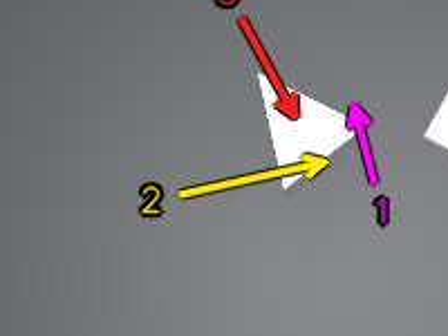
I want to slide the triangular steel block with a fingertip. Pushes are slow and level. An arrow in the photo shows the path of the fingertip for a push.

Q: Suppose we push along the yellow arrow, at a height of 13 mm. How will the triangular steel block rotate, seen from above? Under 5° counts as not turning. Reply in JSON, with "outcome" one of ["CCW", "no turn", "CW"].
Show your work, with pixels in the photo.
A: The push goes from (181, 194) to (324, 162).
In the photo, it goes mostly right.
The center of mass is at (303, 135).
The push's line passes below the center of mass.
Pushing right, below the center of mass, turns it counterclockwise.
Answer: {"outcome": "CCW"}
